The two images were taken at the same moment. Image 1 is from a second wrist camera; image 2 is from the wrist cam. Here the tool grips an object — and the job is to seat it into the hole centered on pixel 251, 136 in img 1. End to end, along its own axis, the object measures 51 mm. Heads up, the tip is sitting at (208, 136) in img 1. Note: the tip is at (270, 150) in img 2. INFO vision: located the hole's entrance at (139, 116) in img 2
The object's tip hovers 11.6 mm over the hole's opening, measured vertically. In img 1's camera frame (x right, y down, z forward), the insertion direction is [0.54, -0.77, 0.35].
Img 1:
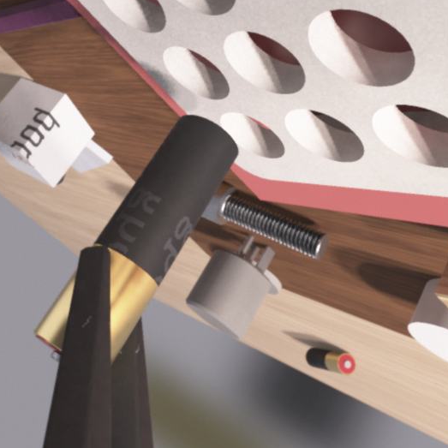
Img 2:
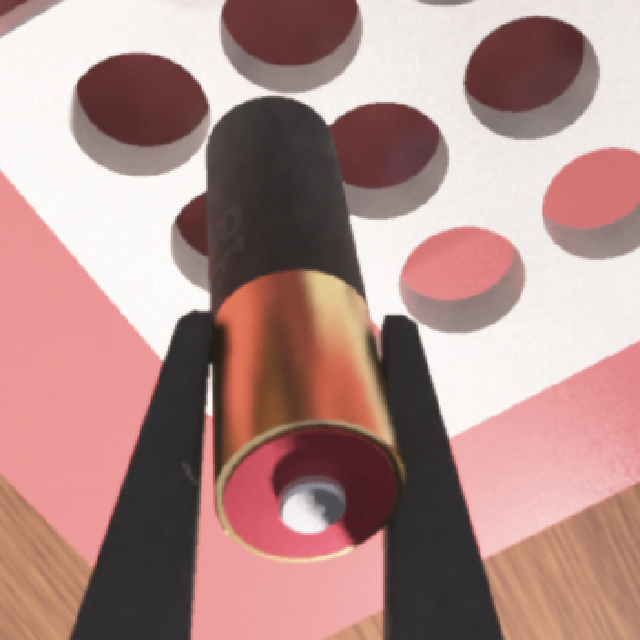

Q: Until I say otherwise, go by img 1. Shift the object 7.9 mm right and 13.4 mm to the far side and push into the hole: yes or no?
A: No. Tilt the object's rear end 4° to the far side, pivoting on its tip. Then make that move, and slide it straight in.
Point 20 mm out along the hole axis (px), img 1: (208, 205)
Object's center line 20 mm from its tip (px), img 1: (158, 214)
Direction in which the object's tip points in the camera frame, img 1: [0.52, -0.75, 0.41]
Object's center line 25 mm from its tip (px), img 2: (286, 289)
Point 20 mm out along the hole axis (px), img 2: (120, 203)
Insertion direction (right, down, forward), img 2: [-0.09, -0.39, 0.91]
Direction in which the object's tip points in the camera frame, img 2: [-0.15, -0.43, 0.89]
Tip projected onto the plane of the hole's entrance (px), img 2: (269, 103)
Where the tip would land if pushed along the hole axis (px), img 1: (236, 94)
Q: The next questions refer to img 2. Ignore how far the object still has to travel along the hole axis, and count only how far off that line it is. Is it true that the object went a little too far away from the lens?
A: No
